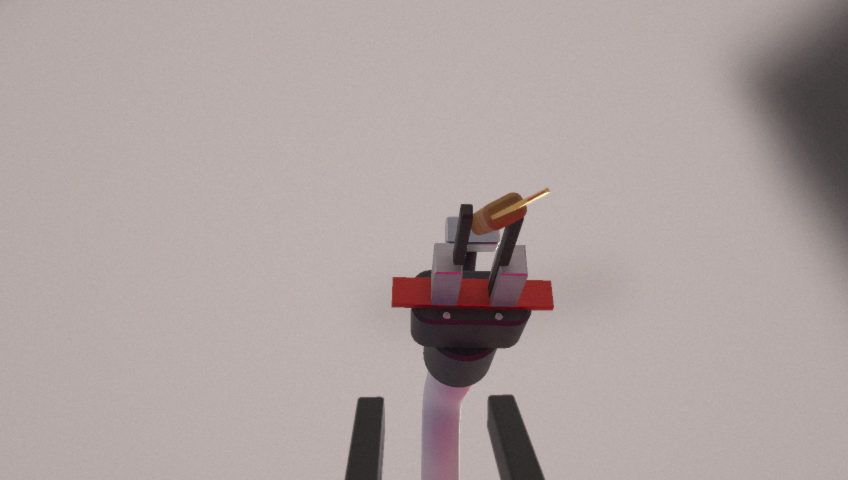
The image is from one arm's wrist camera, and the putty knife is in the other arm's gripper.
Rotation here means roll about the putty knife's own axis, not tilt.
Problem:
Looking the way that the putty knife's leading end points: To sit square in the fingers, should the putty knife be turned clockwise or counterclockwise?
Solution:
Counterclockwise
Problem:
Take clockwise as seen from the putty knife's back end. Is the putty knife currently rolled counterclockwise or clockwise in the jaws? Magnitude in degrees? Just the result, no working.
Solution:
Clockwise, 29°
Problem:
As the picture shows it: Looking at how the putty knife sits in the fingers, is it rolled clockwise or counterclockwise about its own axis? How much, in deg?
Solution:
Counterclockwise, 29°
